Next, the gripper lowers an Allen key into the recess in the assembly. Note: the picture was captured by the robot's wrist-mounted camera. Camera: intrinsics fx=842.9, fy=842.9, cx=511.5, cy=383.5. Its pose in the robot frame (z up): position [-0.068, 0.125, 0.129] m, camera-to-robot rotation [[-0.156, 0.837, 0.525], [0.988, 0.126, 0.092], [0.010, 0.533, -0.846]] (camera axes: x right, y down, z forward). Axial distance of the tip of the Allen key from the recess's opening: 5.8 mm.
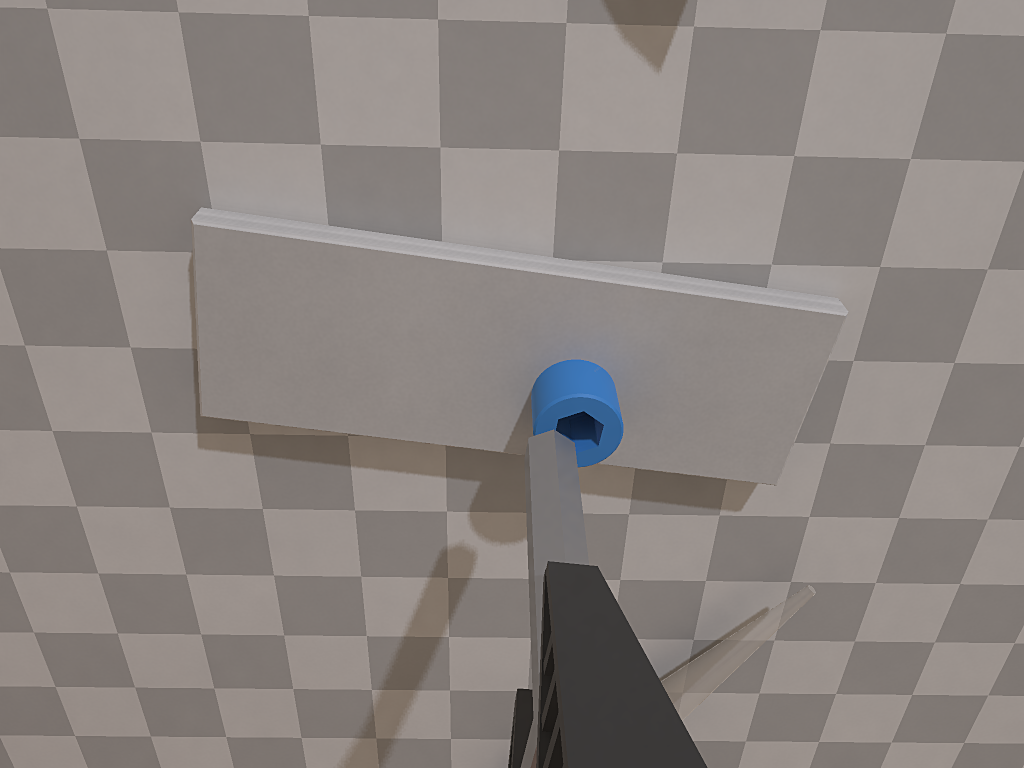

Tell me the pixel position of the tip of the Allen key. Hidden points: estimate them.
(549, 448)

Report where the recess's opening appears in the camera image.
(578, 433)

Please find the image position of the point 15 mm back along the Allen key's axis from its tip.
(554, 514)

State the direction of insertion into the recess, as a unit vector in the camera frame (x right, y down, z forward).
[-0.01, -0.53, 0.85]

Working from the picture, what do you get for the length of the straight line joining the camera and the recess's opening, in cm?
13.7 cm

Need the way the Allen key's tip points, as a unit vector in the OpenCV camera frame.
[-0.01, -0.55, 0.84]

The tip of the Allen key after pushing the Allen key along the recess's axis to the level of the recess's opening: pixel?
(547, 427)

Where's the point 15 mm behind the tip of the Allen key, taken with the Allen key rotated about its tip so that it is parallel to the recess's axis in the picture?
(554, 512)

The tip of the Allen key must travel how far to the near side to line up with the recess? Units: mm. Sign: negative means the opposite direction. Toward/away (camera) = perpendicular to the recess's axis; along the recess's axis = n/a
-1.7

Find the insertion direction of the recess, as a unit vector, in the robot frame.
[0.00, 0.00, -1.00]

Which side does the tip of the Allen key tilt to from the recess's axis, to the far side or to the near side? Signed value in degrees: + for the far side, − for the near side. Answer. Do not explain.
-1.0

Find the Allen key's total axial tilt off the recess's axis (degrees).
1.0°
